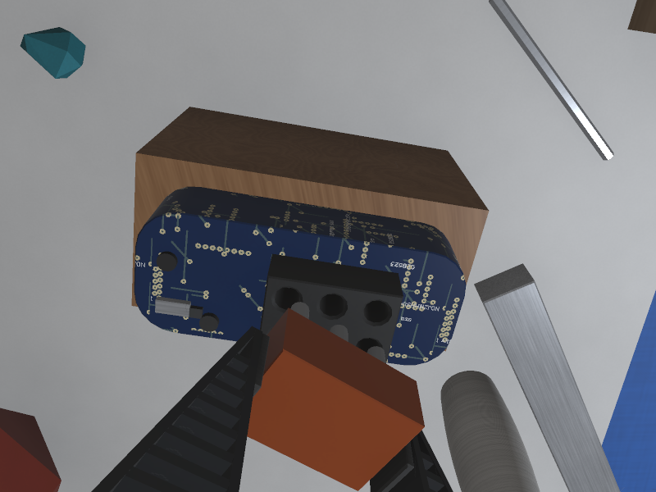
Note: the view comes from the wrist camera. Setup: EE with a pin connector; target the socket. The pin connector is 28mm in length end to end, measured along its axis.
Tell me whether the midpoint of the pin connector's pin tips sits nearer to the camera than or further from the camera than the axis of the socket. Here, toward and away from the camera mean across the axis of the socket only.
Further

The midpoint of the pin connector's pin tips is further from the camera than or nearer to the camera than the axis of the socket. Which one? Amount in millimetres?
Further, 3.5 mm

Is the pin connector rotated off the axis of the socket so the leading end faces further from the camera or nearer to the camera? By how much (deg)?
Nearer, 2°
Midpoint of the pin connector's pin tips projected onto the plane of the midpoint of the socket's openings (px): (325, 336)
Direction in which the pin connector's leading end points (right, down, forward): [0.01, -0.45, 0.89]
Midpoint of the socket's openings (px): (328, 325)
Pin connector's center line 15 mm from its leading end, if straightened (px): (324, 384)
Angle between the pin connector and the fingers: 0°

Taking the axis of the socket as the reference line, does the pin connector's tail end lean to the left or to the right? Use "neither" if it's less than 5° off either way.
neither

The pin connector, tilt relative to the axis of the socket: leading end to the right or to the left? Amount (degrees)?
0°
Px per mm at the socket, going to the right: 3.7

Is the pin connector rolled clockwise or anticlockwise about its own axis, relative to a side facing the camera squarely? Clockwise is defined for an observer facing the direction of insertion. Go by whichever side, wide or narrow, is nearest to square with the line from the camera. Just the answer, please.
Clockwise

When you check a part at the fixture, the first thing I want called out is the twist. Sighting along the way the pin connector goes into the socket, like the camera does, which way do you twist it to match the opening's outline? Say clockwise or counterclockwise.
counterclockwise

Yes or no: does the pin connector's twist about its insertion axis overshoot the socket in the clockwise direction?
Yes
